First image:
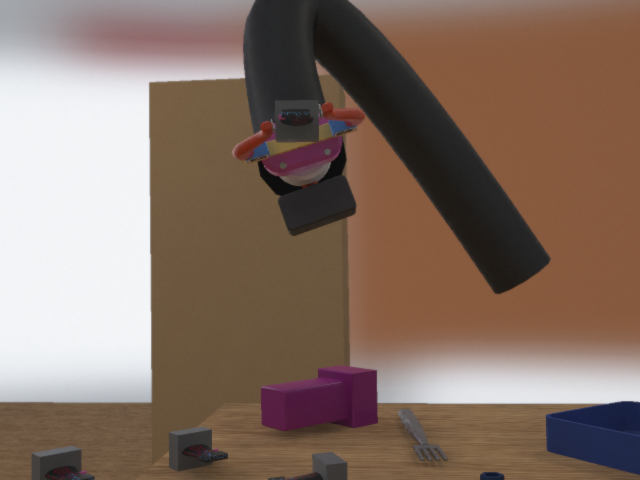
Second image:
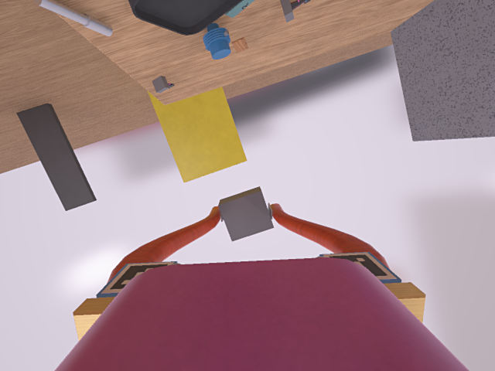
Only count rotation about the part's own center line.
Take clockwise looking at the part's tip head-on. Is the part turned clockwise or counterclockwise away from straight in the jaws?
clockwise
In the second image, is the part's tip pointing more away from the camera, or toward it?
away
